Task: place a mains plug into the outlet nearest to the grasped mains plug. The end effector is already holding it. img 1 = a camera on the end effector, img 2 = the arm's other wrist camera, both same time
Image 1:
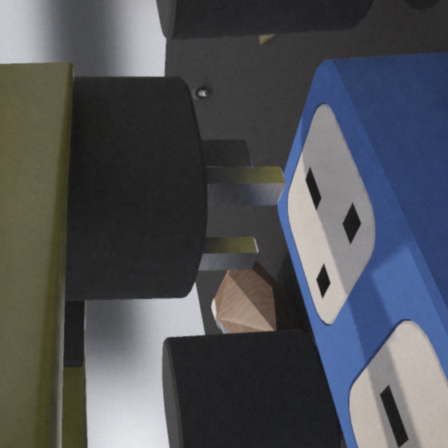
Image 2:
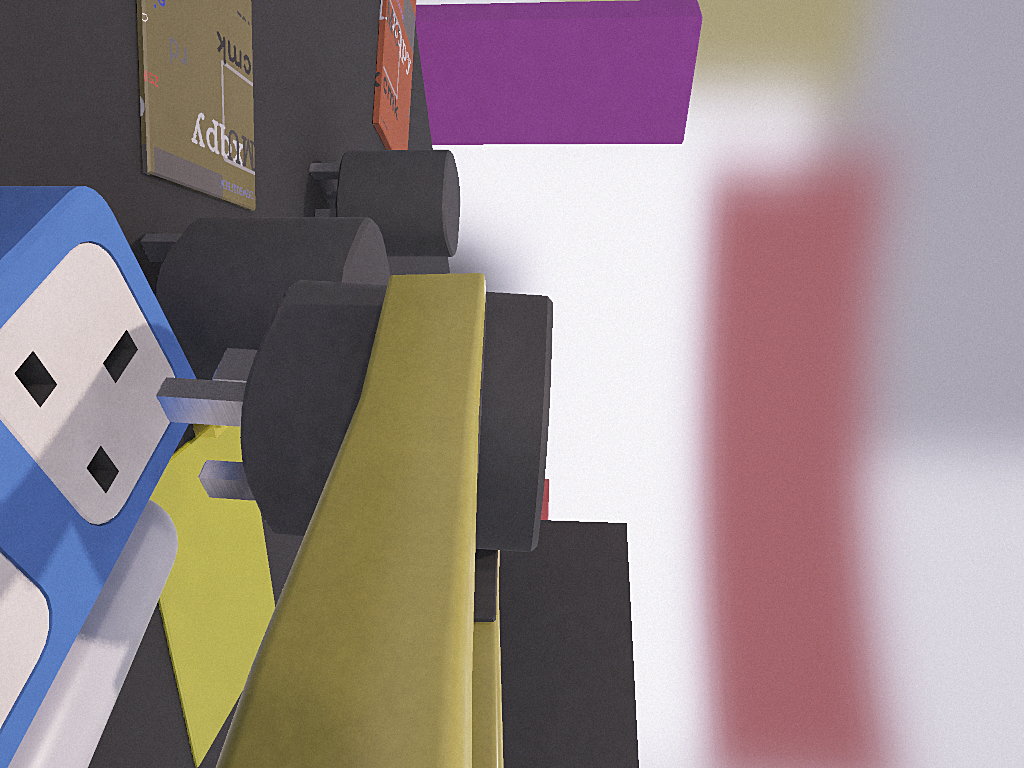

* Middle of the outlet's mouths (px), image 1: (322, 216)
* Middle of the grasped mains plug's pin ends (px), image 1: (256, 185)
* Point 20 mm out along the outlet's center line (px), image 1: (229, 221)
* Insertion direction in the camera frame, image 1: [1.00, -0.06, 0.00]
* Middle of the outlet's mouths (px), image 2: (100, 385)
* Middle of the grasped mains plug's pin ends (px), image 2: (206, 400)
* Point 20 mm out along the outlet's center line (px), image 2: (213, 388)
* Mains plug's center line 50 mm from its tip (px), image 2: (482, 418)
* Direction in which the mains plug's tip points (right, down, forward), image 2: [-1.00, -0.07, 0.02]
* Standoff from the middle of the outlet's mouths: 14.6 mm
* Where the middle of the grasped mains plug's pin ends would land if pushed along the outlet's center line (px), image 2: (129, 398)
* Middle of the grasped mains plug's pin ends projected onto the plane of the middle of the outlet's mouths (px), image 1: (325, 181)
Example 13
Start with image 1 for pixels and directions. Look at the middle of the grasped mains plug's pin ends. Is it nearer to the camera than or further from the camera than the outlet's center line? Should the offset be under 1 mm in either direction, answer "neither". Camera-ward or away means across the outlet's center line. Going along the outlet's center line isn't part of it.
Nearer
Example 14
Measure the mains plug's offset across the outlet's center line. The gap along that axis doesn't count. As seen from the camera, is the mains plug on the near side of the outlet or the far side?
near
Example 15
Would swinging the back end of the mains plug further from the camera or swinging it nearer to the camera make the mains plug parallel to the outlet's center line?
Further
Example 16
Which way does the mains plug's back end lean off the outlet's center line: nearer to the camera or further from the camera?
Nearer
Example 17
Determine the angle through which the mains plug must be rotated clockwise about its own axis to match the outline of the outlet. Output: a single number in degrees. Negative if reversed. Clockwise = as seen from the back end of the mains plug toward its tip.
+2
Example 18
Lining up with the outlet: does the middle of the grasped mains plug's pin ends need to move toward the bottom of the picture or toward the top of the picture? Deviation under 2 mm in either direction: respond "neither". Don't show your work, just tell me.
Down
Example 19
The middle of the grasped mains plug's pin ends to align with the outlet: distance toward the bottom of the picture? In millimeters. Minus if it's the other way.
+7.3
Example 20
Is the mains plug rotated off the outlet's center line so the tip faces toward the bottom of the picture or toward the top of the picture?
Down
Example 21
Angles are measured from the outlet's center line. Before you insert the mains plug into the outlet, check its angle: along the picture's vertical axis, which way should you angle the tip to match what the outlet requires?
Up
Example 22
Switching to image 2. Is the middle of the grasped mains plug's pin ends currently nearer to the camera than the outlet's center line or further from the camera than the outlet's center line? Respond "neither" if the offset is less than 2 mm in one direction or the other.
Further
